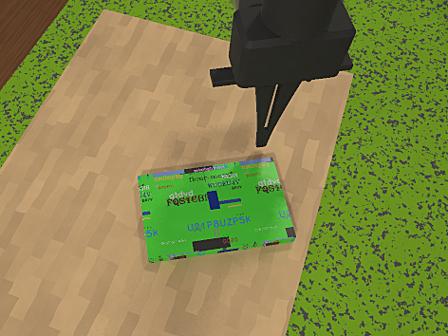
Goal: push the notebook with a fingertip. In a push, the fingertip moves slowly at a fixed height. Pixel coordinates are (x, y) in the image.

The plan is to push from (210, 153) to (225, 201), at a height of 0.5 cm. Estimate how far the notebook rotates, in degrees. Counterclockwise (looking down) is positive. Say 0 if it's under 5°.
-10
